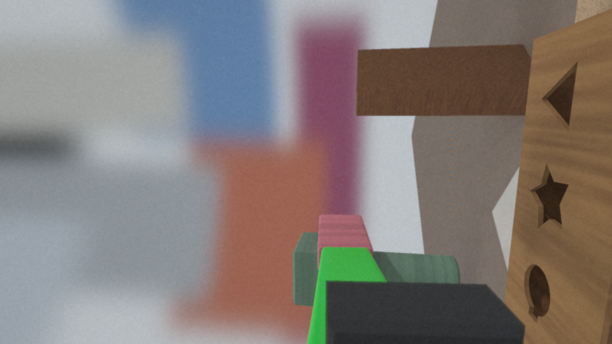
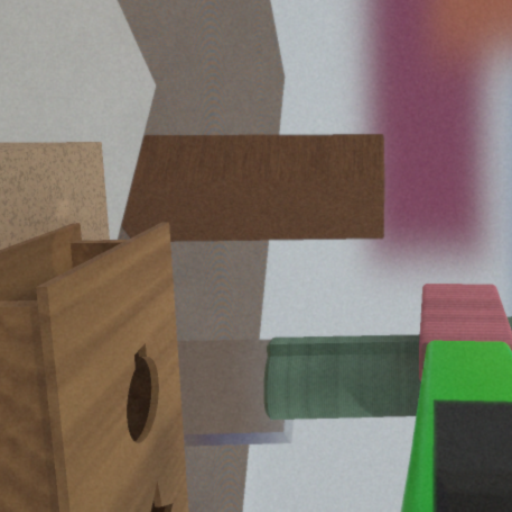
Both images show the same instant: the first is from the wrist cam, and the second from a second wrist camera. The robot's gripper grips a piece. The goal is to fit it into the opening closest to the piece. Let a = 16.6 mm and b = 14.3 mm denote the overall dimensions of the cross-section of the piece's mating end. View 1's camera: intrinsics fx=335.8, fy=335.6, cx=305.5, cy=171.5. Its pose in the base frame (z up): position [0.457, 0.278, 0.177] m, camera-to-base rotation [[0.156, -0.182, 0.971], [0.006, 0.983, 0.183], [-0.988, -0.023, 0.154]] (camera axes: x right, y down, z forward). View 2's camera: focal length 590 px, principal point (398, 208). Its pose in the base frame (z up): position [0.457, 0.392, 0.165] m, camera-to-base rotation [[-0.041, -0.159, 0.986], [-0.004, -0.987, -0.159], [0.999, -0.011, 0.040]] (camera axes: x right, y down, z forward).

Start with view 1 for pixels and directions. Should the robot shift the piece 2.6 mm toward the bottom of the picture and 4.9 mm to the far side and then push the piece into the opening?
No. That move goes the wrong way. Move the piece 2.6 mm toward the bottom of the picture and 4.9 mm to the near side. Then guide it straight in.

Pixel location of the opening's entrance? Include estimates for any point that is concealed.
(536, 289)

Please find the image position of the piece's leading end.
(455, 276)

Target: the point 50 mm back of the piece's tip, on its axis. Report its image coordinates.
(315, 267)

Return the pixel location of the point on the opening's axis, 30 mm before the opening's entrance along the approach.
(440, 283)

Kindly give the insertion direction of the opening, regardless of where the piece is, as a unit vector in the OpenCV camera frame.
[0.99, 0.02, -0.15]

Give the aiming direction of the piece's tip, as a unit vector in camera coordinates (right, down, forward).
[0.99, 0.02, -0.15]

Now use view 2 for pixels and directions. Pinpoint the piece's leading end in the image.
(269, 383)

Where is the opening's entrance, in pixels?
(143, 398)

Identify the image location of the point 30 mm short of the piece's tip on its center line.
(411, 380)

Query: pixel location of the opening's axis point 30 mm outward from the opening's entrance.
(295, 395)

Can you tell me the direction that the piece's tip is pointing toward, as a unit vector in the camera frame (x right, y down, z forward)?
[-1.00, 0.01, -0.04]

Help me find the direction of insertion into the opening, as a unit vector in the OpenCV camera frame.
[-1.00, 0.01, -0.04]

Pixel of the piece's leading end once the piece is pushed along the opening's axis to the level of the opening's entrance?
(154, 386)

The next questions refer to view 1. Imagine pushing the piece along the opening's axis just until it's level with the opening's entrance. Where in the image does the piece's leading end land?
(528, 281)
